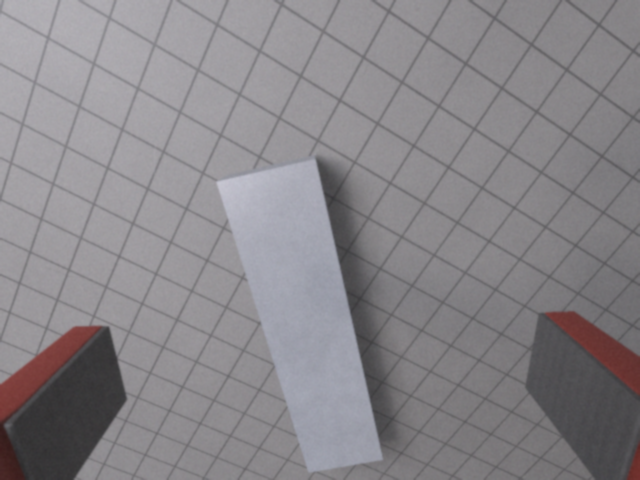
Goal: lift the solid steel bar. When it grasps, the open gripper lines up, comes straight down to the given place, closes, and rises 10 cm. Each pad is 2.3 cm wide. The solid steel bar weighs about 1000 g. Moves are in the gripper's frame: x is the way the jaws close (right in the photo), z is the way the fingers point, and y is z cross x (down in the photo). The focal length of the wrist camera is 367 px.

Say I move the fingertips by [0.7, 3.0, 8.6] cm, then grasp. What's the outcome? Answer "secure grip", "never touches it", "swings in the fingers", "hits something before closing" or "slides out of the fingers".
secure grip
